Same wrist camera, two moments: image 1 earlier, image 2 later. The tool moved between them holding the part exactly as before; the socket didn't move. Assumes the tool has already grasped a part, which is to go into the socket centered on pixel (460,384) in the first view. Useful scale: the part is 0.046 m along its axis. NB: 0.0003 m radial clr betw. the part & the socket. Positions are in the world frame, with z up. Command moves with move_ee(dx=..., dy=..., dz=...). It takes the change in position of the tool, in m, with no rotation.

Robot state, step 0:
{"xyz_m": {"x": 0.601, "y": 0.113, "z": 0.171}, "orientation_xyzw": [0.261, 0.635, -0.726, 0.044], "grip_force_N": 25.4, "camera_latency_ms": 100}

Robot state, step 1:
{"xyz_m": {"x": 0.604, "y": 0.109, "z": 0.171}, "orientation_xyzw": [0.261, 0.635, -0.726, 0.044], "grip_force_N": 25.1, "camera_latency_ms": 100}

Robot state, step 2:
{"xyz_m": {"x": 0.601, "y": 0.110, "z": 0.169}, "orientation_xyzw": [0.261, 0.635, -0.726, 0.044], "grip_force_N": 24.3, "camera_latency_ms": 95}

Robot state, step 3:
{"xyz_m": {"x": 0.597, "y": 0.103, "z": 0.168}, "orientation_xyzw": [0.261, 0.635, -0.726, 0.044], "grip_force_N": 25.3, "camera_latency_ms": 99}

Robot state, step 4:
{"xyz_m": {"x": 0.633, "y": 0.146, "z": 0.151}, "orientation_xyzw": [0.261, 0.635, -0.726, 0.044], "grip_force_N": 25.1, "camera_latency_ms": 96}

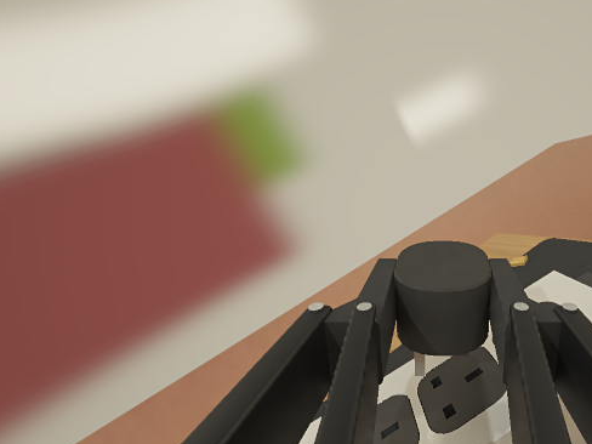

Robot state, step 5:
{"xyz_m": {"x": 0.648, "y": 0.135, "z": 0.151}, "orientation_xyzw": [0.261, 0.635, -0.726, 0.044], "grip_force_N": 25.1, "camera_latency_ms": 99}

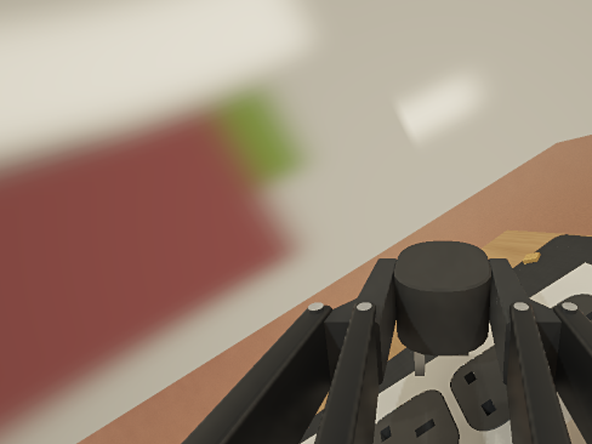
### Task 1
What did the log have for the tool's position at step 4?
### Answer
{"x": 0.633, "y": 0.146, "z": 0.151}

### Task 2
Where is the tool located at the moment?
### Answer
{"x": 0.648, "y": 0.135, "z": 0.151}
